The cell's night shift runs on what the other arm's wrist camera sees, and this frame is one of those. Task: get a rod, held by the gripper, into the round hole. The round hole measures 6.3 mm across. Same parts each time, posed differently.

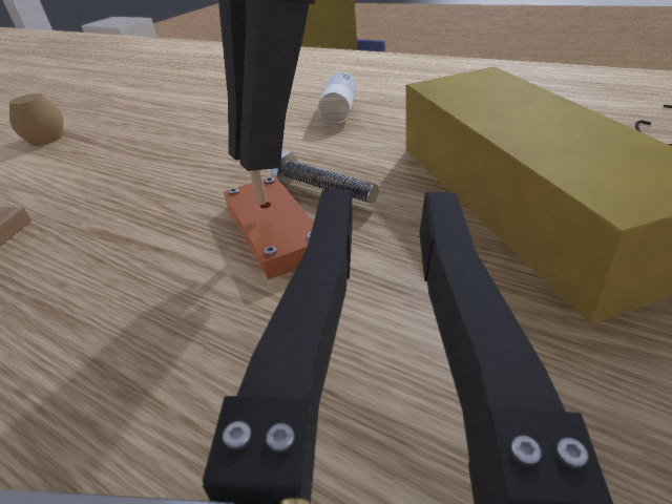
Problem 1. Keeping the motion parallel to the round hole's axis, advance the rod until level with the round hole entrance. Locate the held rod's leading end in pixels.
(264, 213)
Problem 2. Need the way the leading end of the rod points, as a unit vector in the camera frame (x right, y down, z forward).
[0.11, 0.82, 0.56]

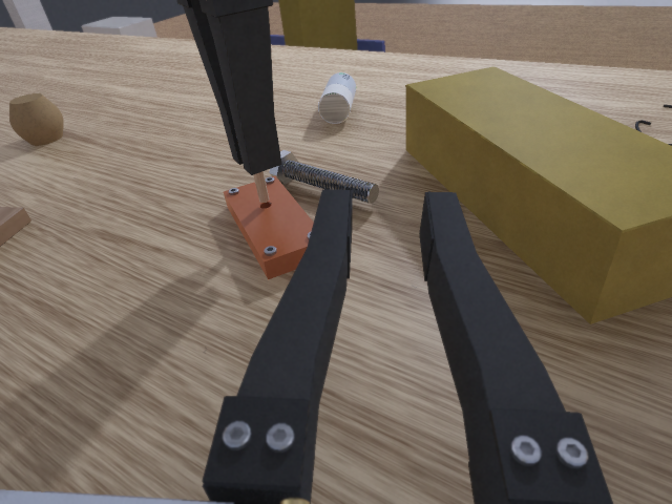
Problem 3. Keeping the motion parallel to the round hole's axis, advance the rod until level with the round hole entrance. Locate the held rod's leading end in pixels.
(265, 205)
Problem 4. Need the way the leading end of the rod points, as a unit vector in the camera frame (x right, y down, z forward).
[0.09, 0.79, 0.60]

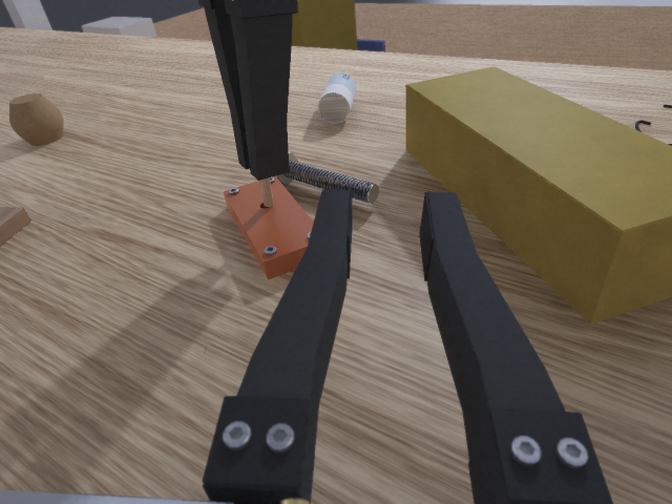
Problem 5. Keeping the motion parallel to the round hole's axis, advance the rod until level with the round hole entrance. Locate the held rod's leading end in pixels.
(269, 205)
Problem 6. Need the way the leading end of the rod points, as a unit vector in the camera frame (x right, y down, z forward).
[0.05, 0.74, 0.67]

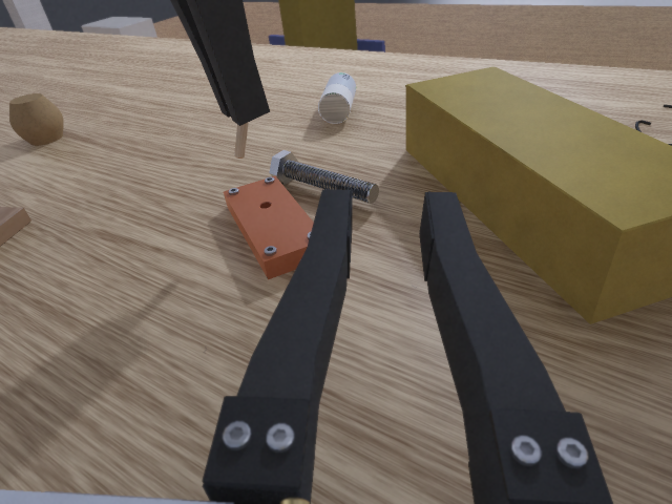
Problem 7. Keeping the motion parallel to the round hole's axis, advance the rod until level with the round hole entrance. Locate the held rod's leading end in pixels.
(249, 200)
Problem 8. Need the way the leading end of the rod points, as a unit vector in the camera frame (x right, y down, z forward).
[-0.20, 0.88, 0.44]

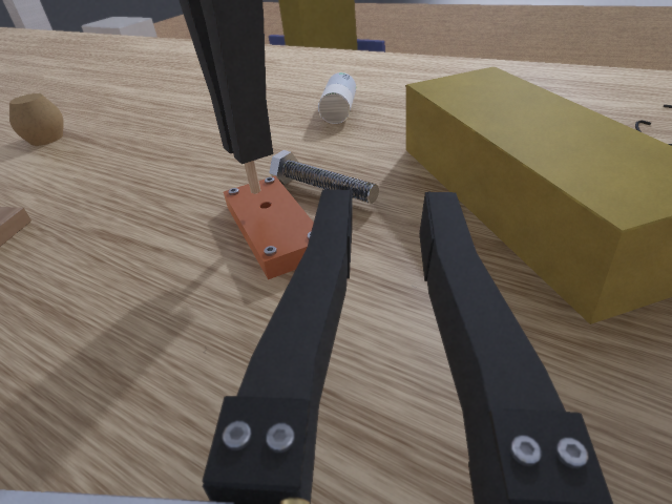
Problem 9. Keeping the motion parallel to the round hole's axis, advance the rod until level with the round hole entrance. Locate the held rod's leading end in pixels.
(259, 207)
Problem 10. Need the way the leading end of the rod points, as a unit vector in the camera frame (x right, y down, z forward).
[0.09, 0.79, 0.60]

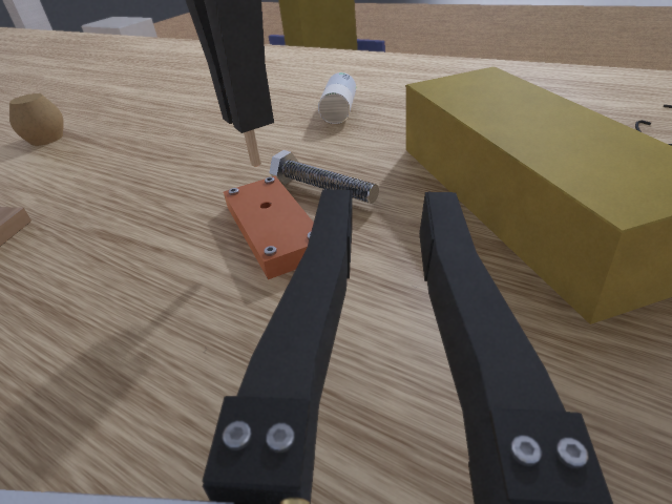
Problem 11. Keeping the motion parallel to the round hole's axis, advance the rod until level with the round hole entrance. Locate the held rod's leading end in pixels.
(265, 205)
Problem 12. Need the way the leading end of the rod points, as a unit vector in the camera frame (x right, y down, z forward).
[0.09, 0.79, 0.60]

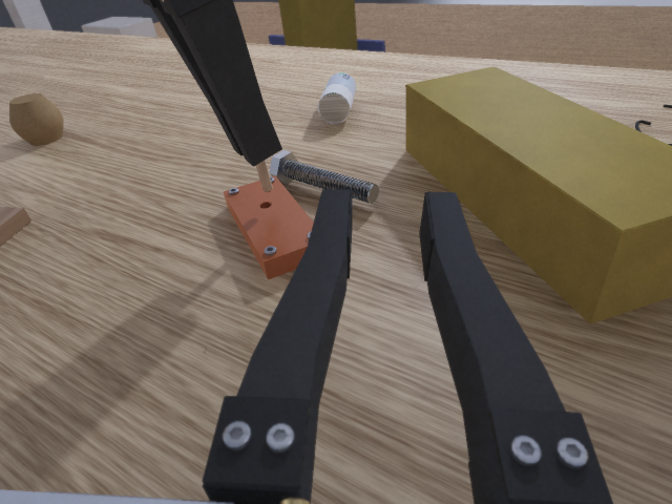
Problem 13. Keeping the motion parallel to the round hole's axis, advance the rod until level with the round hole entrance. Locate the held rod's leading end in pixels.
(271, 205)
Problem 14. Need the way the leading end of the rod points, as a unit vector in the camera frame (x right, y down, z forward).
[0.16, 0.78, 0.60]

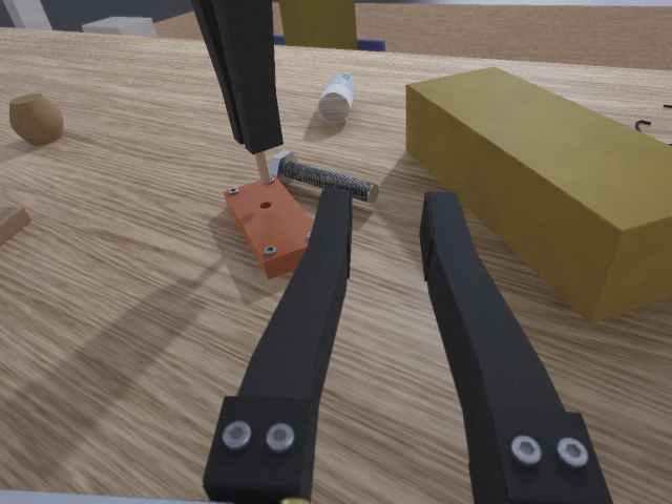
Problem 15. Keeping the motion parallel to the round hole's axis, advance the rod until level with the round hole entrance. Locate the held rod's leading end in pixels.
(269, 199)
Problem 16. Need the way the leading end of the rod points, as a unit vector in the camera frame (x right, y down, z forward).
[0.11, 0.81, 0.58]
